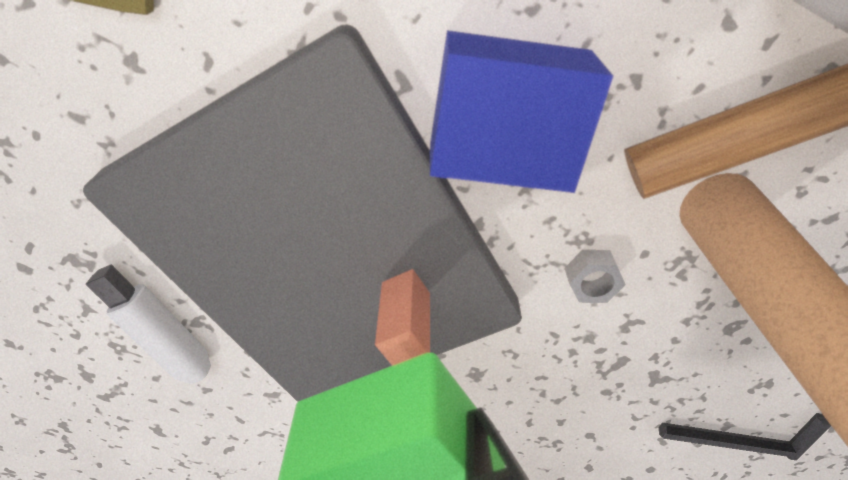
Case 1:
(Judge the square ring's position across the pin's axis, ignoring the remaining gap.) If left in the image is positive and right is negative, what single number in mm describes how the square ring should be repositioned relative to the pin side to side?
+1 mm
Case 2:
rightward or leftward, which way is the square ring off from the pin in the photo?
rightward
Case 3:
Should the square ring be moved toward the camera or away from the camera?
away from the camera
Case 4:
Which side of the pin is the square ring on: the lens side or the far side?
the lens side
